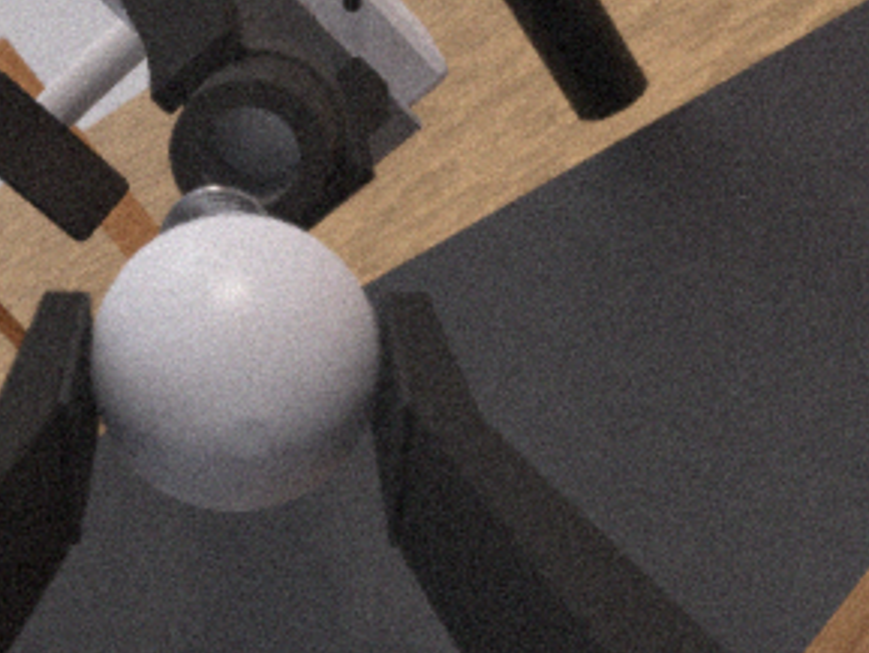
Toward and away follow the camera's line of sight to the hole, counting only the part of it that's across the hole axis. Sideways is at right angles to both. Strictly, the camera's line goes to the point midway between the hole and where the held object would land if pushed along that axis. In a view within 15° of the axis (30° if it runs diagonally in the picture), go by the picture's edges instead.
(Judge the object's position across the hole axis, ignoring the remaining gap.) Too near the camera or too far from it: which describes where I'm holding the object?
Too far from it.
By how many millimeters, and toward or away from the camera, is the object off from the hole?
4.7 mm away from the camera.
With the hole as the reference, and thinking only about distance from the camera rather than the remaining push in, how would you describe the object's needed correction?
Closer to the camera
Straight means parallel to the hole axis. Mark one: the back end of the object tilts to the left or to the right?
right
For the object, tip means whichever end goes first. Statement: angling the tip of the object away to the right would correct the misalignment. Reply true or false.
true
